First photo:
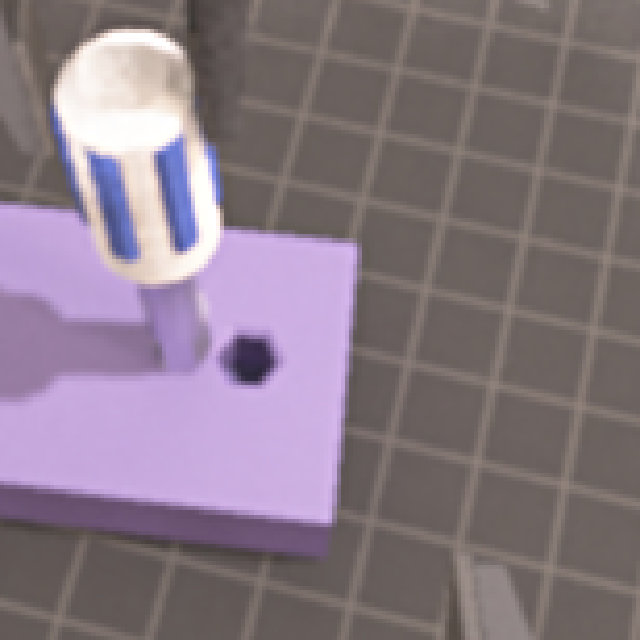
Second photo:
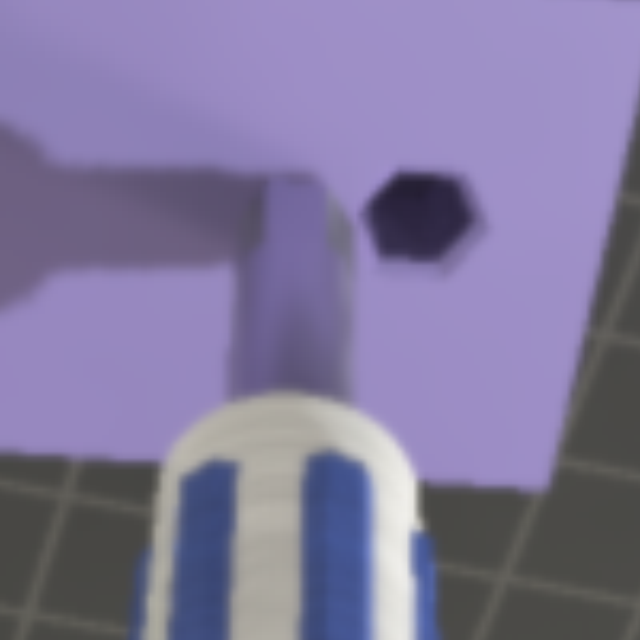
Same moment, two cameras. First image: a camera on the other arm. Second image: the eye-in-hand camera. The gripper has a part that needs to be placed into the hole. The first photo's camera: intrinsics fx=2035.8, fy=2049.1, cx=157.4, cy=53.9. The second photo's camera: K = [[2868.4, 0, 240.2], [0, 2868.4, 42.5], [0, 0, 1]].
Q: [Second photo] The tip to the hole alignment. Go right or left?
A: Right

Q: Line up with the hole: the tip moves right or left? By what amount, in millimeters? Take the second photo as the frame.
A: Right, 9.6 mm

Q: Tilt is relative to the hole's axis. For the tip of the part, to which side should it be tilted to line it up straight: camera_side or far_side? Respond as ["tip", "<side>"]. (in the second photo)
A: ["tip", "camera_side"]

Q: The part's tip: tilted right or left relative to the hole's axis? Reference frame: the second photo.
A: Right

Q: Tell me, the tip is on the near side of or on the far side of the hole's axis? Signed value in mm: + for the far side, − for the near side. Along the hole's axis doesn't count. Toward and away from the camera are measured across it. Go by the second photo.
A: -2.8

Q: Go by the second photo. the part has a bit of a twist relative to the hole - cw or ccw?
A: ccw

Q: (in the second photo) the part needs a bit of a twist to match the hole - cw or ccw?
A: cw
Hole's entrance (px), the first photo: (246, 356)
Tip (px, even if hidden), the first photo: (183, 349)
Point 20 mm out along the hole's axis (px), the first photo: (249, 295)
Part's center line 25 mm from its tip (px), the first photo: (165, 269)
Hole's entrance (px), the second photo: (418, 224)
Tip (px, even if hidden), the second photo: (295, 221)
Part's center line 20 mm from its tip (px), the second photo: (291, 363)
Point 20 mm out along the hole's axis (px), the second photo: (450, 368)
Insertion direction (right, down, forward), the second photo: [-0.07, -0.48, 0.87]
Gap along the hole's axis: 0.6 mm
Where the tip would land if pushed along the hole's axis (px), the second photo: (295, 217)
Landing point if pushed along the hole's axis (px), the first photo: (183, 350)
